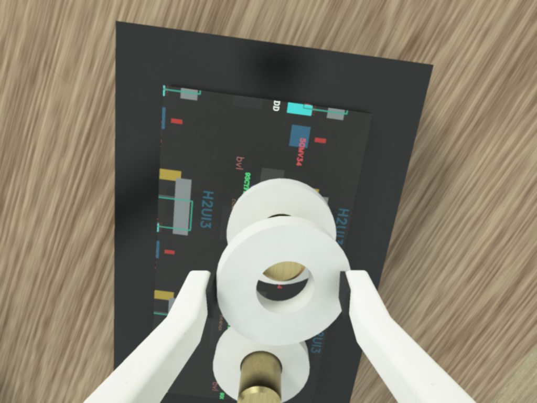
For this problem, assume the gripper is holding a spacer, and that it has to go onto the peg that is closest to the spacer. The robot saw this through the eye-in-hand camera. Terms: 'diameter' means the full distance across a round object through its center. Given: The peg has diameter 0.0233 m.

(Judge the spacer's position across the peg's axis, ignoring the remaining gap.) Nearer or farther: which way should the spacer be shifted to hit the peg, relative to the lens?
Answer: Nearer
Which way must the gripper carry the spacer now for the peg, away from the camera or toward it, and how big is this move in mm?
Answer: Toward the camera, 4 mm.
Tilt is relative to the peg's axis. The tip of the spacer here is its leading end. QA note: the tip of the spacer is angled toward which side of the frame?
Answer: Left
